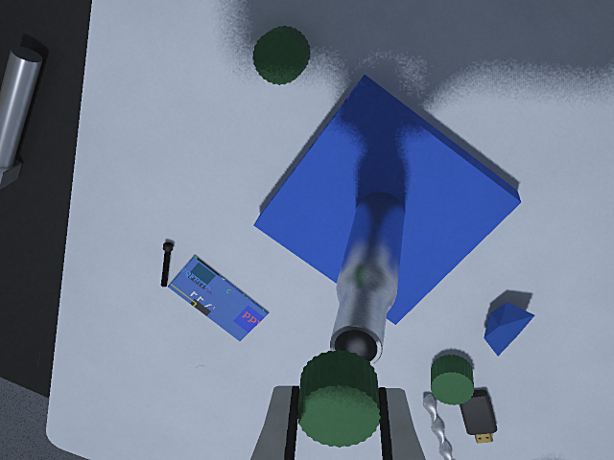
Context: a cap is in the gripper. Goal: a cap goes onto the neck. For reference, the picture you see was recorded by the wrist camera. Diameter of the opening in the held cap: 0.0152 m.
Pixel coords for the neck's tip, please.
(355, 347)
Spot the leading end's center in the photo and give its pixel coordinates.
(338, 380)
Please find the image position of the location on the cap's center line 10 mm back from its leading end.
(338, 409)
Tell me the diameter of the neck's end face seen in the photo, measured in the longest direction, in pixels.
53 px
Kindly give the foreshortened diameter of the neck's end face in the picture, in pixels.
42 px
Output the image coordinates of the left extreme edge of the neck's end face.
(330, 342)
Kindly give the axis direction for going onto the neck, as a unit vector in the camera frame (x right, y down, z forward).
[0.18, -0.45, 0.87]
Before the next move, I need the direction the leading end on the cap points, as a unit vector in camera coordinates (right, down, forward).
[0.05, -0.46, 0.89]
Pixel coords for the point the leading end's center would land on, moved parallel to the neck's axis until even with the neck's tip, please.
(346, 341)
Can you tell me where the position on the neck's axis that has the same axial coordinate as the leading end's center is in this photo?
(348, 386)
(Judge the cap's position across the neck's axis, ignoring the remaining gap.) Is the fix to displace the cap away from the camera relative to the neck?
Yes
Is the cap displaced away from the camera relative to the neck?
No
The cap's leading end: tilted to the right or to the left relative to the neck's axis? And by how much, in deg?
Left, 8°
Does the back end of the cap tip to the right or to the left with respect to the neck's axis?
Right
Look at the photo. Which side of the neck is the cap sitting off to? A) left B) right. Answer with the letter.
A
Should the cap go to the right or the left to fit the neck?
It should go to the right.
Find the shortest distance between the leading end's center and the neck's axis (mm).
3.0 mm
